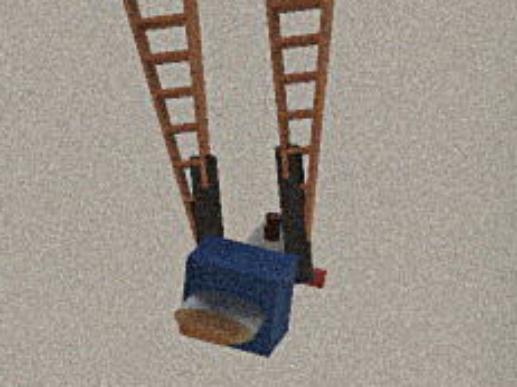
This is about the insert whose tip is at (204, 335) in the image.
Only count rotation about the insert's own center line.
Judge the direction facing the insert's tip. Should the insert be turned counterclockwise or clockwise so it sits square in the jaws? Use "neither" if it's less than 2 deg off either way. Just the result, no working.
Counterclockwise
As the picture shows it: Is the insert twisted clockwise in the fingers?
Yes
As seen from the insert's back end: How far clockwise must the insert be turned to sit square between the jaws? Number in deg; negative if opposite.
17
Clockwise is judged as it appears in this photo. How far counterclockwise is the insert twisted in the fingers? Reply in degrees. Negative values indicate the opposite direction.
-17
